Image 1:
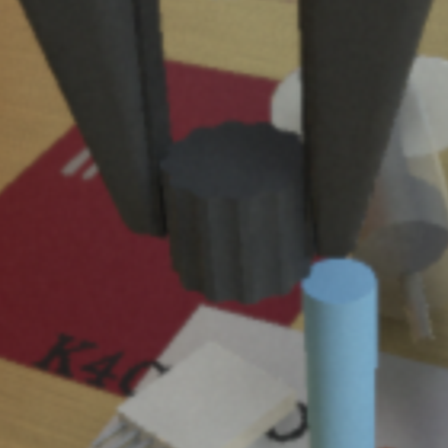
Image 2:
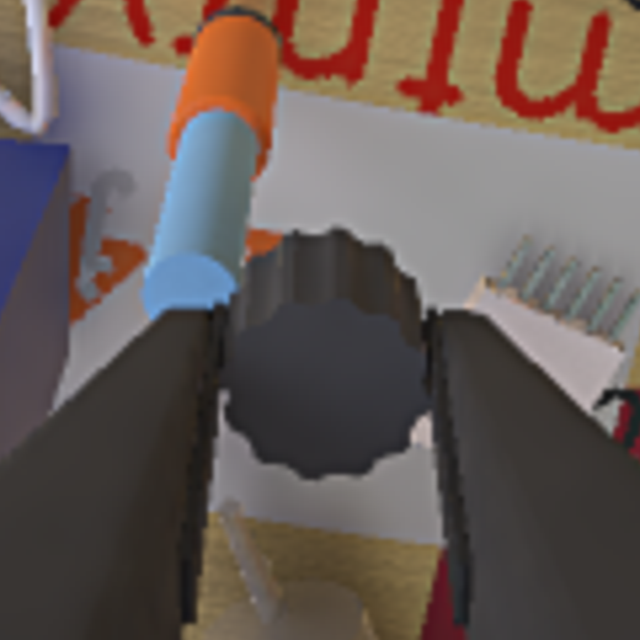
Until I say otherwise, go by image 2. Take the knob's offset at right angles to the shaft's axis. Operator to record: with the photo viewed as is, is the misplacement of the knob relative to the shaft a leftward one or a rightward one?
Rightward

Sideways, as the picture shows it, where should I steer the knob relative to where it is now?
Further left

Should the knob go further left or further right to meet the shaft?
left
